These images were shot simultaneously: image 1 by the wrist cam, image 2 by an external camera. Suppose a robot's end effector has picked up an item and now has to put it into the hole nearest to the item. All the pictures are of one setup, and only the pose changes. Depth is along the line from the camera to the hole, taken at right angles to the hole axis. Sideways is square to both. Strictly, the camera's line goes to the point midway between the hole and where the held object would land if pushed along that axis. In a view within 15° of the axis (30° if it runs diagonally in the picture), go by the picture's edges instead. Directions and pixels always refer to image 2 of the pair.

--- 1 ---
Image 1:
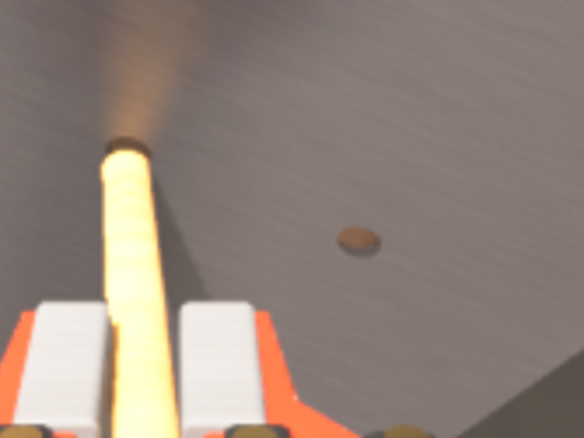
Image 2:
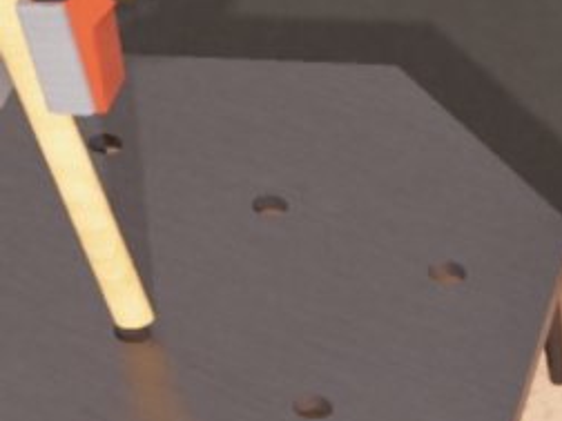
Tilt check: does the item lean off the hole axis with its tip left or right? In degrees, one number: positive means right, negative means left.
4
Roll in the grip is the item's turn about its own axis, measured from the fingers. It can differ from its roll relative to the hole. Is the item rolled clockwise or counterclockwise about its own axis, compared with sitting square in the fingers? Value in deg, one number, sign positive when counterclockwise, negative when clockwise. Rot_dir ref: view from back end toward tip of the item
0
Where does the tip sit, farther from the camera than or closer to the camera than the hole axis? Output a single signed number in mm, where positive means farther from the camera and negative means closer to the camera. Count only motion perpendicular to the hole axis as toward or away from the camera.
1
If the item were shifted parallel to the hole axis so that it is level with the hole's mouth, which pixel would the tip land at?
[137, 327]
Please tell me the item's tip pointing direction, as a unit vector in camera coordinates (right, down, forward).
[0.15, 0.71, 0.69]
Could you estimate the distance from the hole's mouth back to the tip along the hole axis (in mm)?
2 mm

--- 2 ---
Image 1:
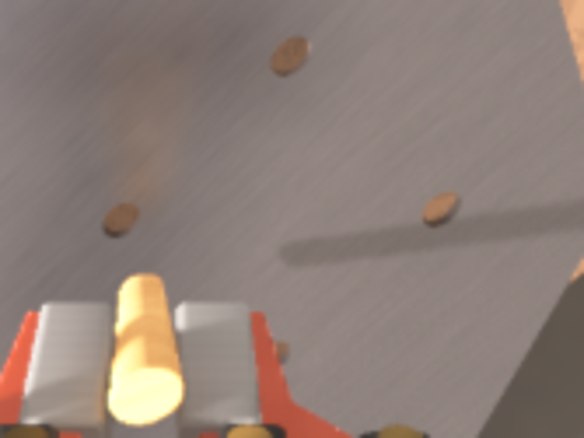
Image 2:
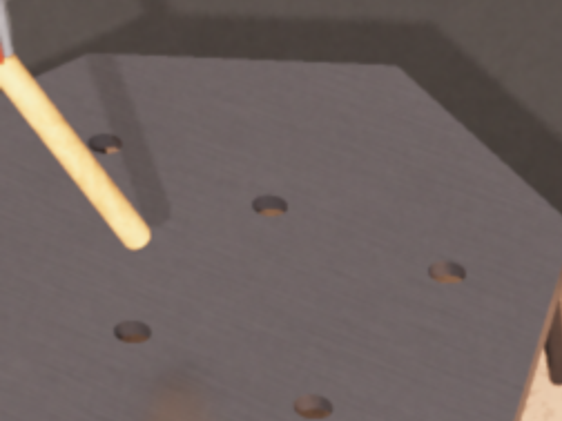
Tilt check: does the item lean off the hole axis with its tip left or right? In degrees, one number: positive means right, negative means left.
18
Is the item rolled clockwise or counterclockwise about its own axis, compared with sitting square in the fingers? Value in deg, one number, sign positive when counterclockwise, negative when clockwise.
20
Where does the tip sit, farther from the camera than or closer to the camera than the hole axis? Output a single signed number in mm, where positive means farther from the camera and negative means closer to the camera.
4
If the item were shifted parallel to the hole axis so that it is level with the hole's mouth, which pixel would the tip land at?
[159, 311]
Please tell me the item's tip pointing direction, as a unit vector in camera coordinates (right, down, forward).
[0.38, 0.64, 0.67]
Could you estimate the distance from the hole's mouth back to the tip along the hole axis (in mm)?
19 mm

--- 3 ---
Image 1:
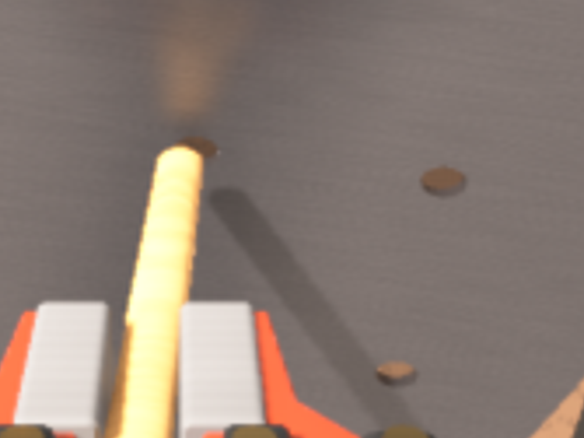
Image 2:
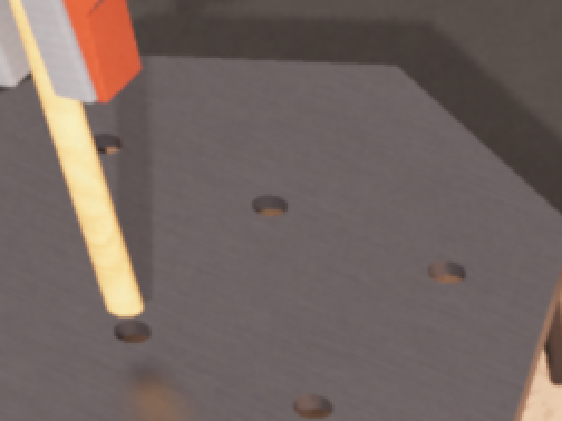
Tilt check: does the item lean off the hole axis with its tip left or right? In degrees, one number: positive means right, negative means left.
0
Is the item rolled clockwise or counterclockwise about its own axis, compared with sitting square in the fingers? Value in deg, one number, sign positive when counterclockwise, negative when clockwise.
0
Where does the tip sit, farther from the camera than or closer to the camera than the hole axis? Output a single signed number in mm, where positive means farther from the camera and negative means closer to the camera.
-3
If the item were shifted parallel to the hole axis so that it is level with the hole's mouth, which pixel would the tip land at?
[136, 341]
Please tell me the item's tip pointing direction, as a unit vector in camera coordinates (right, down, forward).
[0.08, 0.72, 0.69]
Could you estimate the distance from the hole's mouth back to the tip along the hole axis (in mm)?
9 mm

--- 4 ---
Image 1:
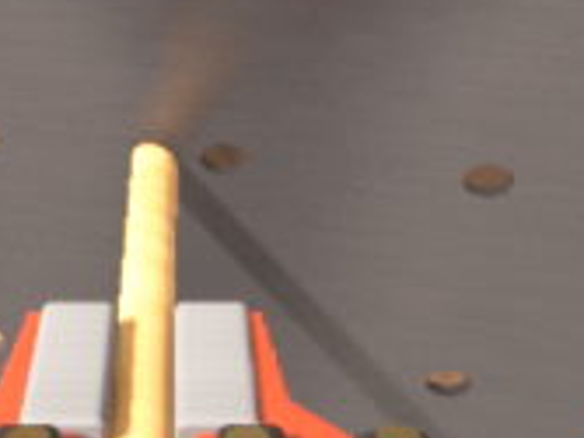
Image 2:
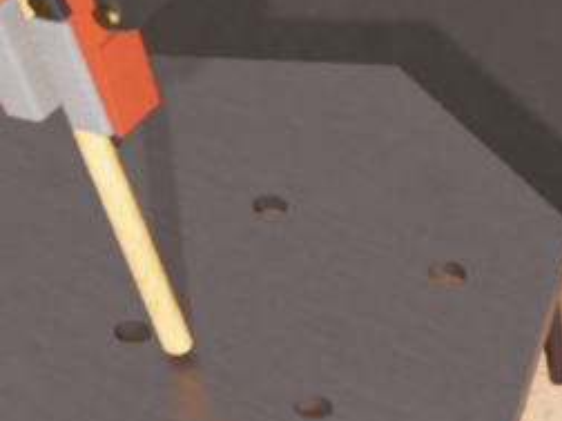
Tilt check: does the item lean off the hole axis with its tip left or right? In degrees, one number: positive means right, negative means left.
5
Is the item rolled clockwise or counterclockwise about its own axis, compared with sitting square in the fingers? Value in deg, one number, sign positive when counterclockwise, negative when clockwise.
-28
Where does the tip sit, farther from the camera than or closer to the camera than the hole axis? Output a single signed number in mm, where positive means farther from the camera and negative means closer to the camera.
-9
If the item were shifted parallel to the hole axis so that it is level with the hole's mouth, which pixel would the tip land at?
[179, 350]
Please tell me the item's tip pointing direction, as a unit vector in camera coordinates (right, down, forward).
[0.18, 0.74, 0.65]
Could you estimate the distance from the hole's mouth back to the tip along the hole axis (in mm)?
2 mm

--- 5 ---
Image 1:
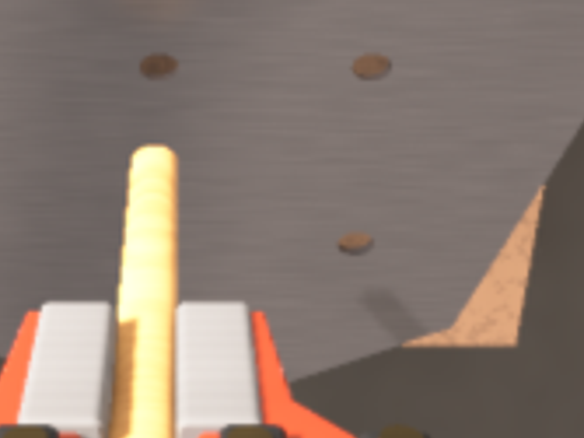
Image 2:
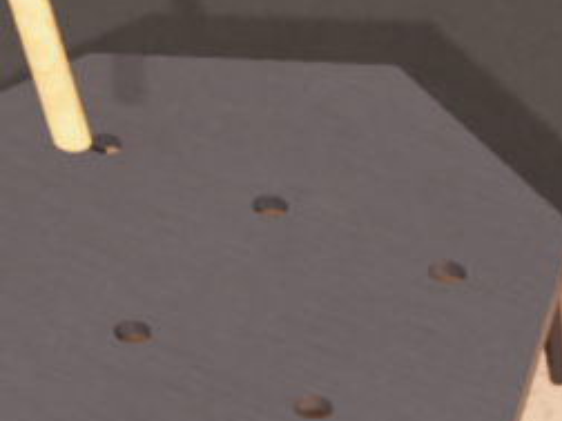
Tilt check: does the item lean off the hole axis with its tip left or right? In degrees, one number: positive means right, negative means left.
0
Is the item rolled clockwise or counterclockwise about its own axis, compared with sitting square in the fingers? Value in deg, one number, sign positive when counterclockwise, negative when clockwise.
0
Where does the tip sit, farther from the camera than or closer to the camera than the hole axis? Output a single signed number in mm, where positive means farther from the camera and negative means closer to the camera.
0
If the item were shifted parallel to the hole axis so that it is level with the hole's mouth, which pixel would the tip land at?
[132, 331]
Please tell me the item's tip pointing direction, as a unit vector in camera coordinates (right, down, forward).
[0.08, 0.72, 0.69]
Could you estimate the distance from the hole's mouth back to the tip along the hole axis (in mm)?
48 mm
